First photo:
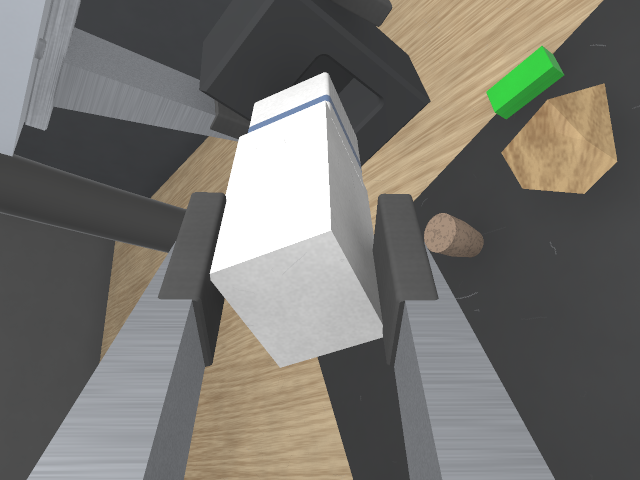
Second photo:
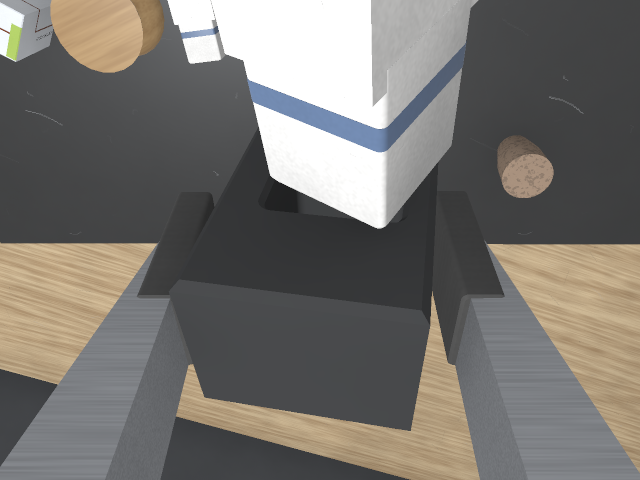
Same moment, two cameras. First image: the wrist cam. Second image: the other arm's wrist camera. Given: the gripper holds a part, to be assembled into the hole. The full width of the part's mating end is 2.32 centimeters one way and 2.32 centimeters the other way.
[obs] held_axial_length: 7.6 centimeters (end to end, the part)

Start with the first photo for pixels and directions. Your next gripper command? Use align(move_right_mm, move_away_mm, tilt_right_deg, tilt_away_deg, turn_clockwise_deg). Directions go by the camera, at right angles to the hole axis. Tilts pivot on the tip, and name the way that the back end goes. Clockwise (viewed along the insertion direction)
align(6.5, 1.1, 5, 9, -26)
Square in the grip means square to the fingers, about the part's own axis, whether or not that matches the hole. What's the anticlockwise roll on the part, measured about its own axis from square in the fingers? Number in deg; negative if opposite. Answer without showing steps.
24.9
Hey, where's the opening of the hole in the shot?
(326, 109)
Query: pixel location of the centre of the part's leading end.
(306, 121)
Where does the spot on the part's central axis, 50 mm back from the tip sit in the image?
(304, 222)
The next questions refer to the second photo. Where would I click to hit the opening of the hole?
(341, 171)
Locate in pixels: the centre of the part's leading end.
(361, 163)
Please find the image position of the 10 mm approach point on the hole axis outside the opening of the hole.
(341, 124)
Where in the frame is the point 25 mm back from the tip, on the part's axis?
(355, 27)
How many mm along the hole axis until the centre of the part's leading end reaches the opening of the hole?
5.7 mm
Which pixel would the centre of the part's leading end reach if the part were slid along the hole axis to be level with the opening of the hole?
(360, 189)
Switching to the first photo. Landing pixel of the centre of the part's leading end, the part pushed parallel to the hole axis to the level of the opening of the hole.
(304, 110)
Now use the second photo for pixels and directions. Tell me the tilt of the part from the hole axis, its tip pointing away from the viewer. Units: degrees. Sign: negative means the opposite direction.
9.2
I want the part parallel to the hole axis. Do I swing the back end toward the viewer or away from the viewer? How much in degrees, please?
away, 9.2 degrees
